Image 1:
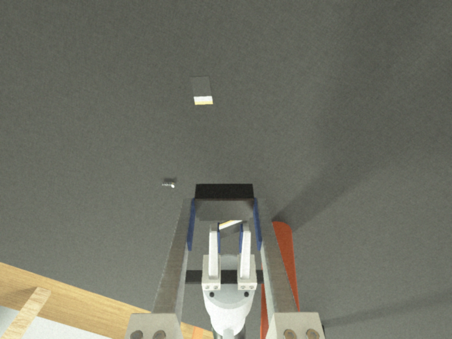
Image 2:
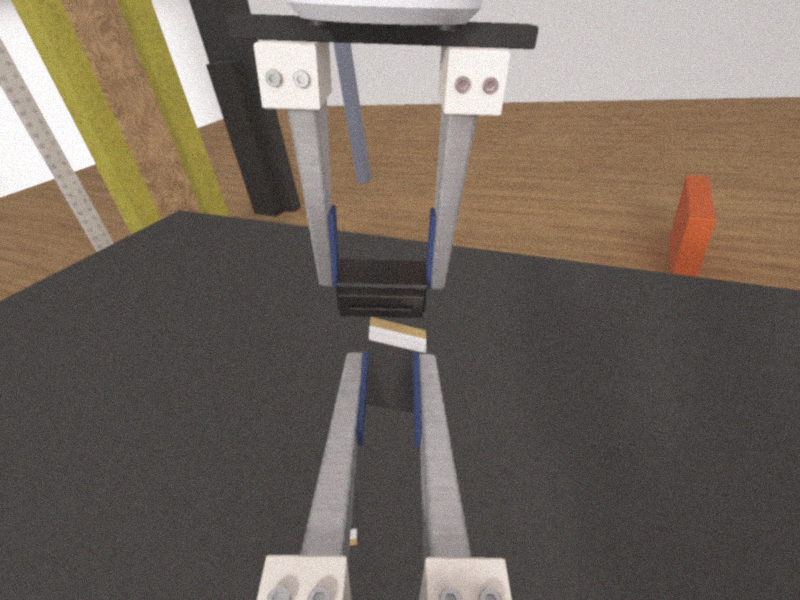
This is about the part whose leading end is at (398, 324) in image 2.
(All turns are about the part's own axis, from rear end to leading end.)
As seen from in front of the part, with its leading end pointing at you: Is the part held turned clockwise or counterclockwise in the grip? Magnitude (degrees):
counterclockwise, 22°
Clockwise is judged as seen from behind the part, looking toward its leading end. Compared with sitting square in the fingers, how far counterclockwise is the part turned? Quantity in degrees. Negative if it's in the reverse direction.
-22
